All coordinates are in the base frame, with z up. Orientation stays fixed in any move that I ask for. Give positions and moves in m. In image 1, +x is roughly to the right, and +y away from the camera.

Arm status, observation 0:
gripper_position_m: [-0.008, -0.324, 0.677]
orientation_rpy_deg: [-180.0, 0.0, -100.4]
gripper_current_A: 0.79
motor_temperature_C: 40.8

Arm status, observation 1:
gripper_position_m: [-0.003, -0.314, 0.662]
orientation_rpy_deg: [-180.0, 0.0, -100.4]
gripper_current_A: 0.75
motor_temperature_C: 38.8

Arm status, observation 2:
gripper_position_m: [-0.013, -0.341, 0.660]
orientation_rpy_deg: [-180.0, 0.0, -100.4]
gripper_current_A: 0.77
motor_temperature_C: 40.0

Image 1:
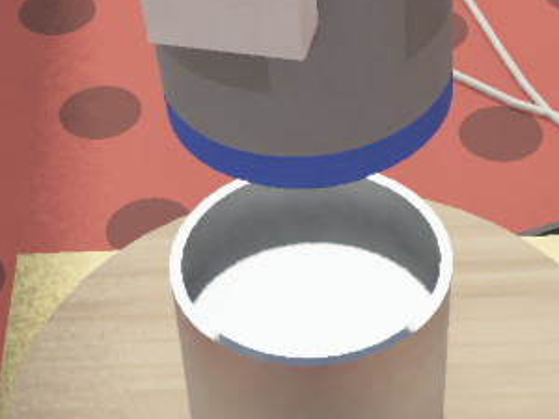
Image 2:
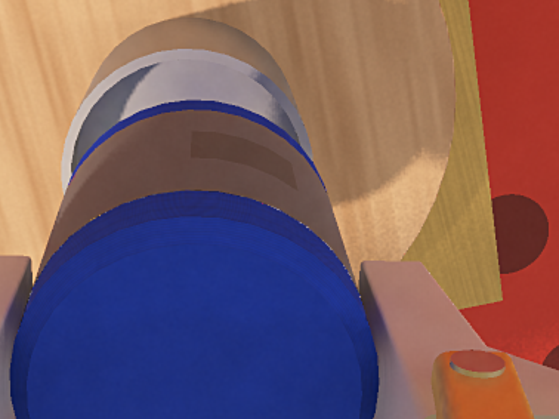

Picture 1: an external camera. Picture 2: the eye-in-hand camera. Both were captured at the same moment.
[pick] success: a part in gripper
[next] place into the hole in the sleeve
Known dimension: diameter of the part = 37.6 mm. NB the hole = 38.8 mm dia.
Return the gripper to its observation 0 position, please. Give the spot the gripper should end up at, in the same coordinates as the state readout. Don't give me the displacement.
[-0.008, -0.324, 0.677]
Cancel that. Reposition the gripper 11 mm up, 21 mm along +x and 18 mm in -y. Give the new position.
[0.008, -0.359, 0.671]
